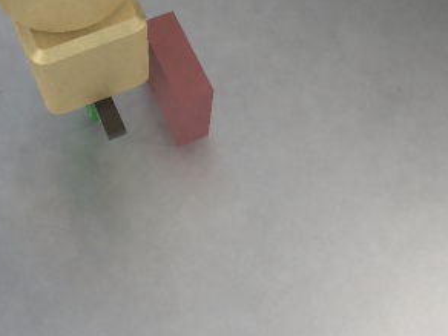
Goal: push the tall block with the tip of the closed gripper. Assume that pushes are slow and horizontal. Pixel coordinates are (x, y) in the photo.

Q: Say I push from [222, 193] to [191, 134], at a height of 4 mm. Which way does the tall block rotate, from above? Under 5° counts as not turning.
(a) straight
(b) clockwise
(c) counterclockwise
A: a
